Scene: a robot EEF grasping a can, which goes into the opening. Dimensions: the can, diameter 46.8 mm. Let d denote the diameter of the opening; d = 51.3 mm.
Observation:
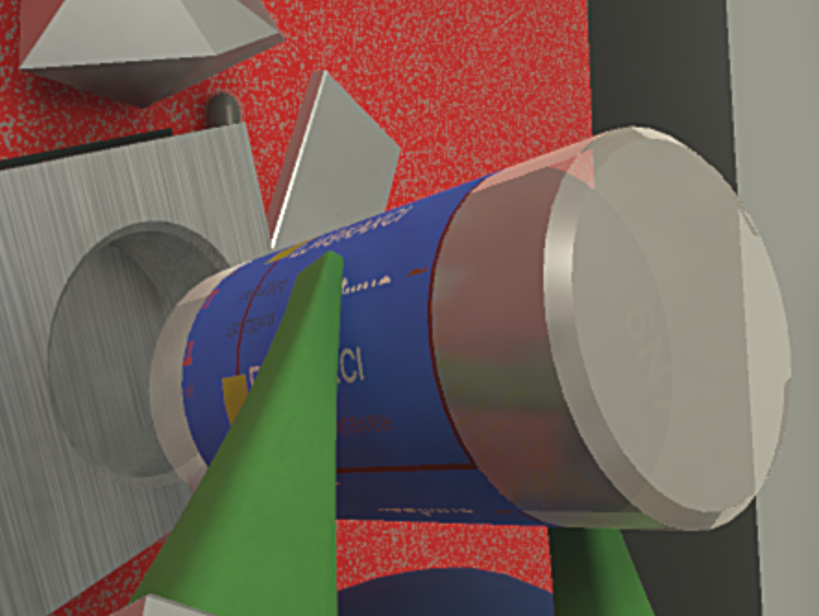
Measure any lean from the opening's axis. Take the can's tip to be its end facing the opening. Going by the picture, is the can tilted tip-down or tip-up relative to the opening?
tip-down
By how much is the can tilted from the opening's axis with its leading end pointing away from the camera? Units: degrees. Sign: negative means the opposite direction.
15.9
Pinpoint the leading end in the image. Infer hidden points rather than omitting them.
(258, 388)
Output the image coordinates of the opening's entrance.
(162, 351)
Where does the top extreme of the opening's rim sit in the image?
(168, 231)
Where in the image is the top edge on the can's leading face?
(256, 278)
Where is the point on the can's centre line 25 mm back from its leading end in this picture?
(335, 375)
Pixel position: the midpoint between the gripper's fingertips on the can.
(447, 337)
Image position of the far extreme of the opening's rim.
(246, 354)
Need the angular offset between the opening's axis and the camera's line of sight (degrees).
41.5
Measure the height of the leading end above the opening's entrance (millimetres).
28.0
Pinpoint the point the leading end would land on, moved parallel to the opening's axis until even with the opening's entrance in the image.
(159, 385)
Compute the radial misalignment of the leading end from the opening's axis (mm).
6.9
